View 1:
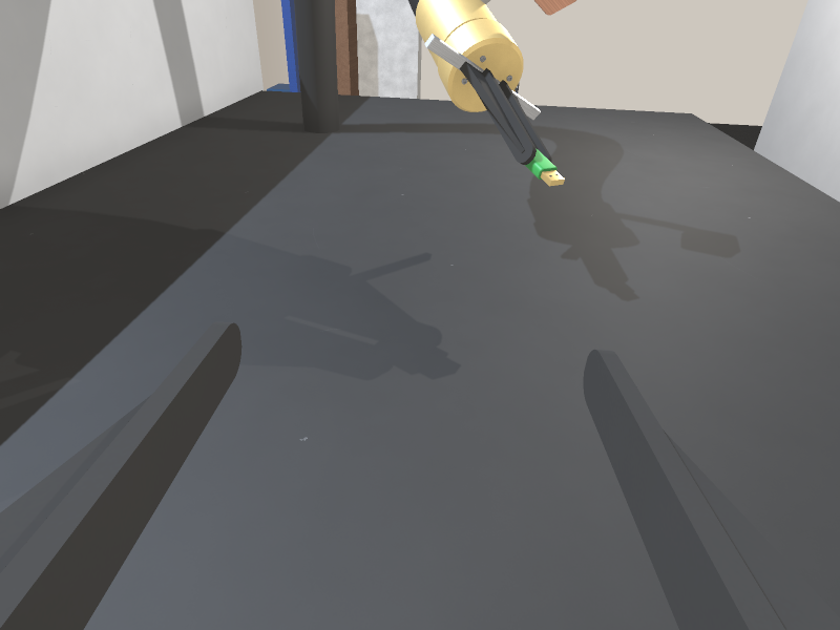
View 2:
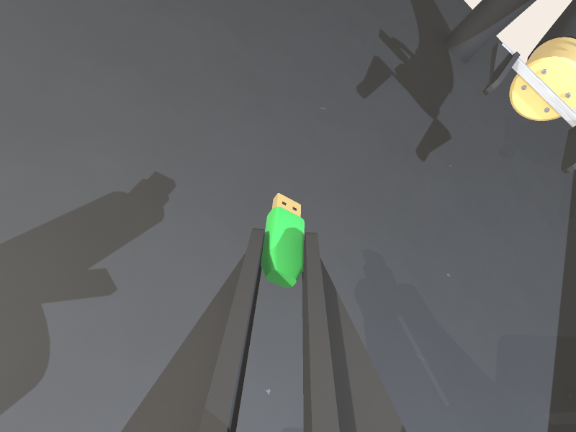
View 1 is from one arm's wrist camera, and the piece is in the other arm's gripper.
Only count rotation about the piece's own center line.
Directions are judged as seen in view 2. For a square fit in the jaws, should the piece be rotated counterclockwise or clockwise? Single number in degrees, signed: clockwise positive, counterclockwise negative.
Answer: -28
